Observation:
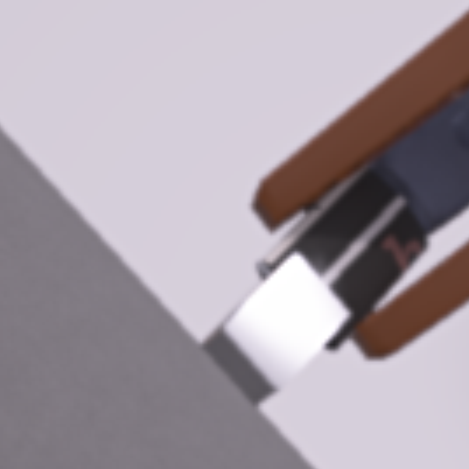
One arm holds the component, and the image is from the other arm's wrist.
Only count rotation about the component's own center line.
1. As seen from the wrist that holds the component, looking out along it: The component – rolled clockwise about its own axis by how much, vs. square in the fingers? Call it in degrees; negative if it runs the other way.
-2
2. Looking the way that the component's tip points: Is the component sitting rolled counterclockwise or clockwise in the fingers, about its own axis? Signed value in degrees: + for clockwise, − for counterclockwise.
-2
